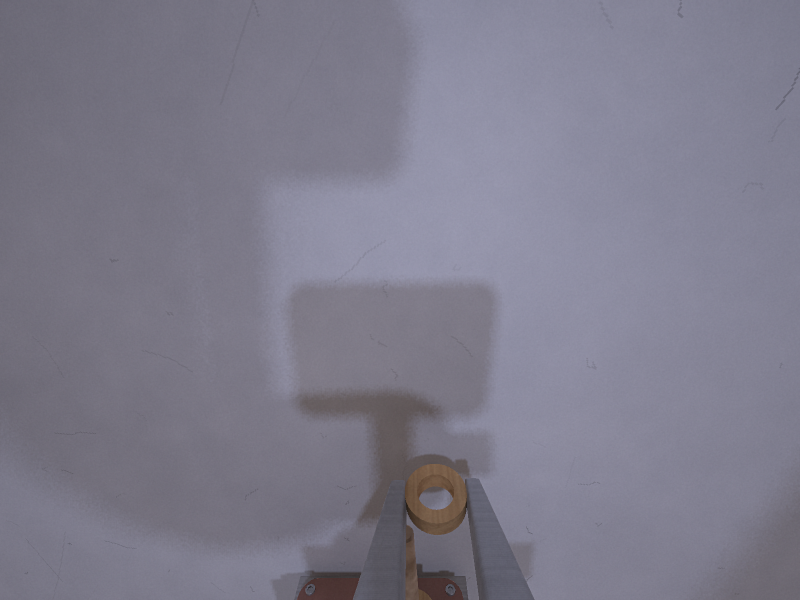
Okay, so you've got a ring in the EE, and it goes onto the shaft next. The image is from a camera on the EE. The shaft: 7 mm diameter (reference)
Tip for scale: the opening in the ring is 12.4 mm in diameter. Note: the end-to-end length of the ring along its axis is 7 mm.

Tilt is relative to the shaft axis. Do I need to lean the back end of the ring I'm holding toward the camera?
No.
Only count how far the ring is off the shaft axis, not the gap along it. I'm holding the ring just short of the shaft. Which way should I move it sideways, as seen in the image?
Left.
